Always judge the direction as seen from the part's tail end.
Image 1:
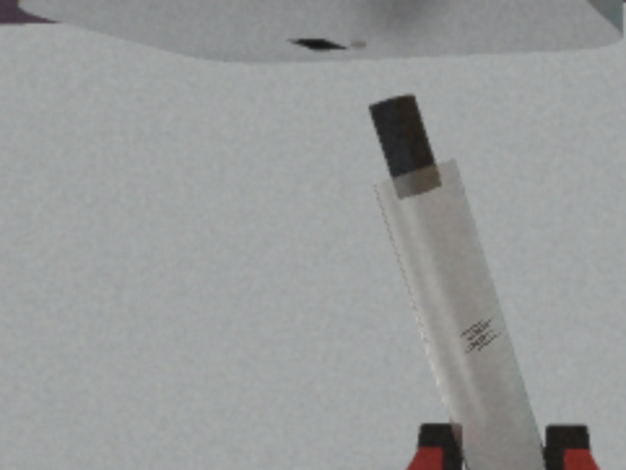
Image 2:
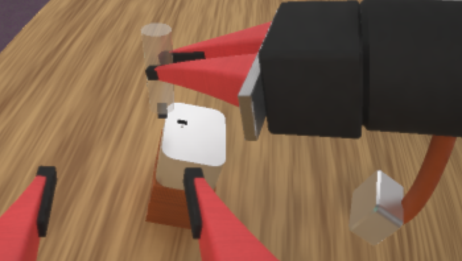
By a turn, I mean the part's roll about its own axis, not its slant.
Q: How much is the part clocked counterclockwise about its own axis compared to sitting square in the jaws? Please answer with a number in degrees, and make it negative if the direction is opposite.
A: +22
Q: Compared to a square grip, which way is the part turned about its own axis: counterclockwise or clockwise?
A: Counterclockwise
